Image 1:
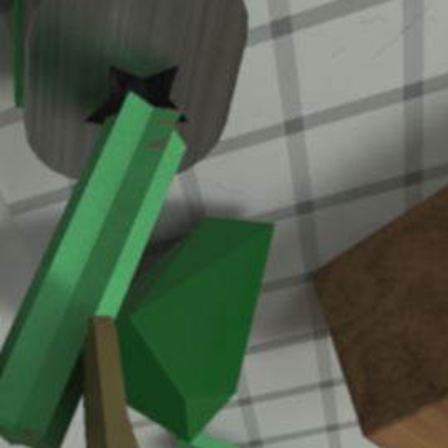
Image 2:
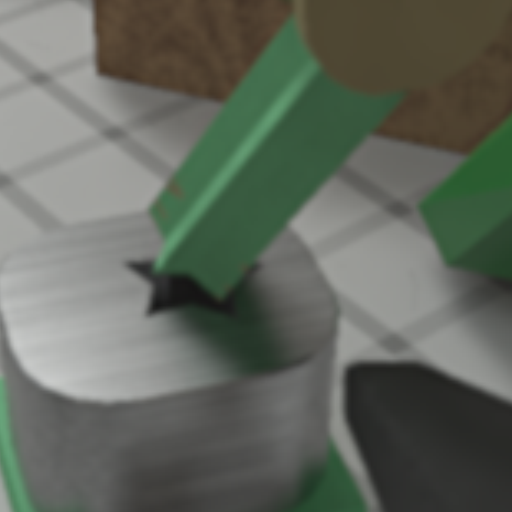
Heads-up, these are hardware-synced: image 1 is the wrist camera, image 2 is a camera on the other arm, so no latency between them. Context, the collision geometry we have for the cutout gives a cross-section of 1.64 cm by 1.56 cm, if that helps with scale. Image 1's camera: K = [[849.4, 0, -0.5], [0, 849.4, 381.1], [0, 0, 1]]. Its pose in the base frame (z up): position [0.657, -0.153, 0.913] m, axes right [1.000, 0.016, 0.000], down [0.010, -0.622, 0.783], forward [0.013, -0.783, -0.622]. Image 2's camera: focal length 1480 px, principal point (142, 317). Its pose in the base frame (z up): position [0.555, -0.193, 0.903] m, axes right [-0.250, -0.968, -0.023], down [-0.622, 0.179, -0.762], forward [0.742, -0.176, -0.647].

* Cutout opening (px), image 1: (138, 106)
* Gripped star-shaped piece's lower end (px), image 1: (150, 119)
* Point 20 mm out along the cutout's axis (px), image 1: (153, 190)
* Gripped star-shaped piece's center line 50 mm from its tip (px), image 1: (23, 411)
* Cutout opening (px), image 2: (192, 278)
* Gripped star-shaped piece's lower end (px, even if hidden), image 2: (192, 250)
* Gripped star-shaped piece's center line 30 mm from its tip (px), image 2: (325, 90)
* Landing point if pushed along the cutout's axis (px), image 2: (192, 268)
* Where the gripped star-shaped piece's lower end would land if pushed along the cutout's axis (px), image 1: (148, 109)

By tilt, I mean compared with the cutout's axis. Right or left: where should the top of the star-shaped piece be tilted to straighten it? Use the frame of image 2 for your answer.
left

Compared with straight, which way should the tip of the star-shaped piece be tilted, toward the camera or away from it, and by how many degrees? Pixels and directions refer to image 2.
Toward the camera, 18°

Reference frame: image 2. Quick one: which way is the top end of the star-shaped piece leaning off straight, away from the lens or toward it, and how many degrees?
Toward the lens, 18°

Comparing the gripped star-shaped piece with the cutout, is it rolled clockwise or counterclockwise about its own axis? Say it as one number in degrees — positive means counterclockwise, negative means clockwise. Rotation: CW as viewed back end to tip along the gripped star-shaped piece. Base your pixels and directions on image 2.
-5

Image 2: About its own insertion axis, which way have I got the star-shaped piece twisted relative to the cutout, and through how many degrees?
Clockwise, through 5 degrees.

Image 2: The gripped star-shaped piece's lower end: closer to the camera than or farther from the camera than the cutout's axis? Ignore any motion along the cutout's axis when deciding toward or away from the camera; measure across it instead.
Farther

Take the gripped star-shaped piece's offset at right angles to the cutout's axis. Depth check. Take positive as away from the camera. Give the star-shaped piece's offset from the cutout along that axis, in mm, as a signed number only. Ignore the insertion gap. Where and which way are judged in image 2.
+2

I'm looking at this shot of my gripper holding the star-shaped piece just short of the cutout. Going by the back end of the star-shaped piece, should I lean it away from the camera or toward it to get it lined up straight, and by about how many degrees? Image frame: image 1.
Toward the camera, 13°

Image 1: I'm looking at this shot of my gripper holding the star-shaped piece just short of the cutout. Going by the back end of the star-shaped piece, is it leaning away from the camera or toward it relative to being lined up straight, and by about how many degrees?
Away from the camera, 13°

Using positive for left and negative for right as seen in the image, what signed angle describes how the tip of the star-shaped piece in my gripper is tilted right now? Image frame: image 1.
-28°
